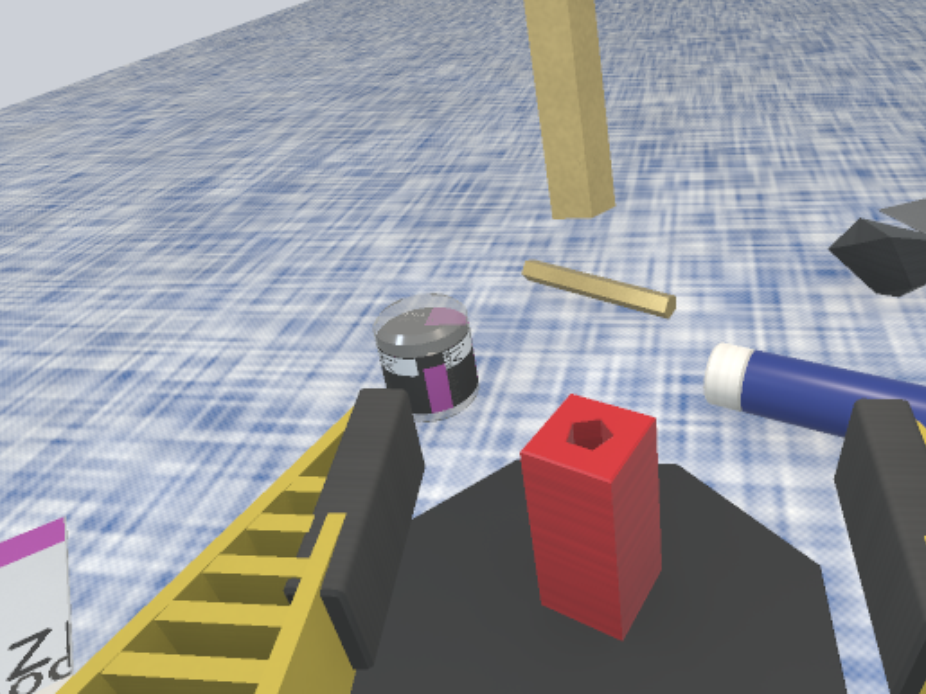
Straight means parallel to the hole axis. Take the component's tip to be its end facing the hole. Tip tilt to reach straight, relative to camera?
8° away from the camera.
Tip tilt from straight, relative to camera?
8° toward the camera.
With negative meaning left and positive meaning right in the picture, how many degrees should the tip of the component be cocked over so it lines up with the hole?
-2°
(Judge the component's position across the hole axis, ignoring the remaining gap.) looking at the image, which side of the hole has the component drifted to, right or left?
right
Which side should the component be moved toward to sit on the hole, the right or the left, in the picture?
left
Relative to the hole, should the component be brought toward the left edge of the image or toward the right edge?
It should be brought toward the left edge.
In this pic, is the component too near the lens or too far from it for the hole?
Too near
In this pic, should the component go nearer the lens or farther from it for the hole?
Farther
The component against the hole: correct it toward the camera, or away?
away
